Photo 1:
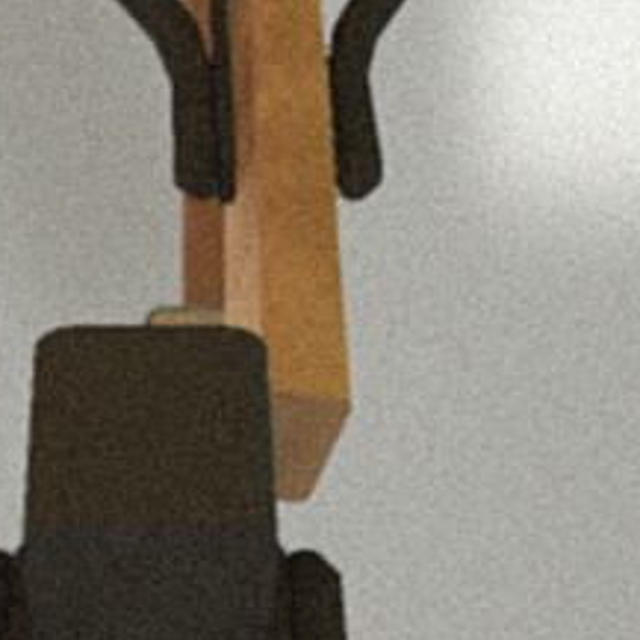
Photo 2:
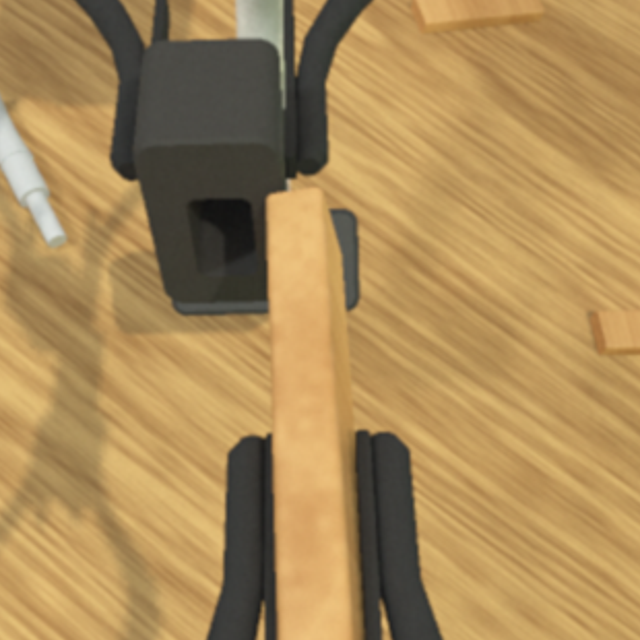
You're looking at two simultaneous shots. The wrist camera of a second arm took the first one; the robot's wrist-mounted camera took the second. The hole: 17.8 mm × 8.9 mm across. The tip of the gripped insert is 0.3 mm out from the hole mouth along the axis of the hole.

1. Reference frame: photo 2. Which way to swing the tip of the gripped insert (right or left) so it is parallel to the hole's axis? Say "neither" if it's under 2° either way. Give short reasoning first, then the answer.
Tip at [305, 229]
50 mm back along its center line: [323, 582]
If it were straight, that would be at [312, 582]
The difference has a component of 11.1 px right
At about 8.99 px/mm, that's 11.1 / 8.99 = 1.2 mm
Its back end leans asin(1.2 / 50) = 1° that way, so its tip points left
Final answer: neither
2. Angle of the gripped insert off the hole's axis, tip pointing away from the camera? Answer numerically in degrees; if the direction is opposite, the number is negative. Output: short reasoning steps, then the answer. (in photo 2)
If it were straight, the gripped insert would be seen about 52° from end-on
It's seen about 52° from end-on
Its back end leans 52 - 52 = 0°
Final answer: 0
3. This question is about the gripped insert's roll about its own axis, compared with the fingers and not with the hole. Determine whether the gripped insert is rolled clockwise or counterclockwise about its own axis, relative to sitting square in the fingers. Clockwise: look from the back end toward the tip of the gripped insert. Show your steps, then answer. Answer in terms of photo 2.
Across its tip, its midline runs from [277, 233] to [332, 224]
Square in the fingers, that would run from [277, 230] to [333, 227]
So it's rolled about 10° counterclockwise
Final answer: Counterclockwise
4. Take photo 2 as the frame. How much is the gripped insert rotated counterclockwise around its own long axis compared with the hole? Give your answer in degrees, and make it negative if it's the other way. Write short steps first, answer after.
Across its tip, its midline runs from [277, 233] to [332, 224]
Matched to the hole, that would run from [277, 230] to [333, 227]
So it's rolled about 10° counterclockwise
Final answer: 10
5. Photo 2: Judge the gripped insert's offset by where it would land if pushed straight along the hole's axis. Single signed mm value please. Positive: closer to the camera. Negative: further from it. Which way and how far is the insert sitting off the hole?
2.8
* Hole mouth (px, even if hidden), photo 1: [158, 439]
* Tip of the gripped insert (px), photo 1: [287, 450]
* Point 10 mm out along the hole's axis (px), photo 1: [158, 349]
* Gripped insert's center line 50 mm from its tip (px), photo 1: [272, 75]
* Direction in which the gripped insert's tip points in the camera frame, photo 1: [-0.02, 0.77, -0.63]
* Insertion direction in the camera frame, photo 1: [0.00, 0.77, -0.63]
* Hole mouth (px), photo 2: [223, 239]
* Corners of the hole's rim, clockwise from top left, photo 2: [184, 199], [251, 197], [258, 275], [198, 276]
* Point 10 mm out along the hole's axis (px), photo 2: [221, 297]
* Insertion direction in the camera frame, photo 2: [-0.02, -0.82, 0.57]
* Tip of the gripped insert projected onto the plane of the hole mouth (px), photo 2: [305, 227]
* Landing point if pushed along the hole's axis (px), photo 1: [287, 452]
